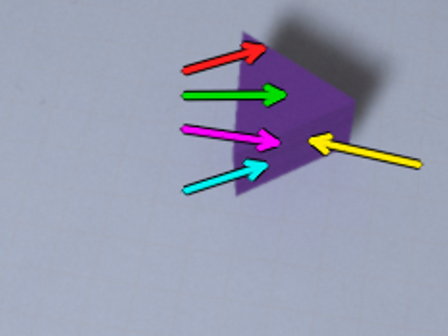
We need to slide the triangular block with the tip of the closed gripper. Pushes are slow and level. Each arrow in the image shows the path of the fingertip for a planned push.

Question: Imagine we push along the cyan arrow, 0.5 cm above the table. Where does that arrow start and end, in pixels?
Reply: From (186, 190) to (263, 165)

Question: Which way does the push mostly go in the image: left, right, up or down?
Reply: right

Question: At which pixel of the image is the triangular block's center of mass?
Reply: (276, 117)

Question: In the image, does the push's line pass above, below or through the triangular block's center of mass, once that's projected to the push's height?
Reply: Below it

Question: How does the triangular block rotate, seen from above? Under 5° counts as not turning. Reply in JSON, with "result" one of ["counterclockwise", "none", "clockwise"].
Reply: {"result": "counterclockwise"}
